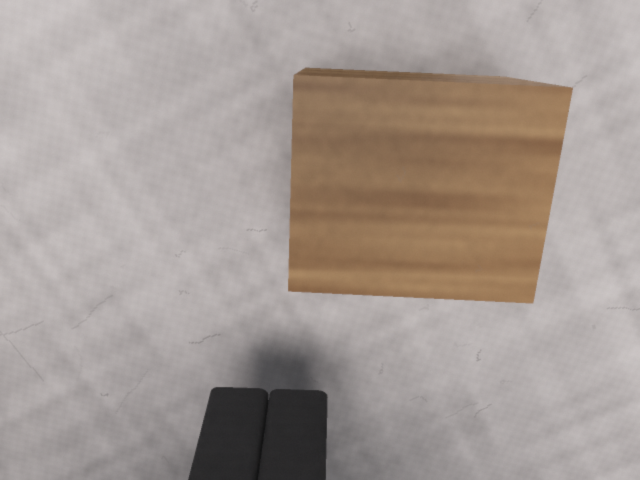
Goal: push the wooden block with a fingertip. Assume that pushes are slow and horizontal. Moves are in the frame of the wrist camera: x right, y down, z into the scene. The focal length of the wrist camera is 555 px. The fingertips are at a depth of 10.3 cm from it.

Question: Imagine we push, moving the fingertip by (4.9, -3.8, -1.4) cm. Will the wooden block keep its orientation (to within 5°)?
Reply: No

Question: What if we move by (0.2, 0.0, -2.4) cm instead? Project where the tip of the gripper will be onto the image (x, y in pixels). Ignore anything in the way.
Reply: (267, 470)
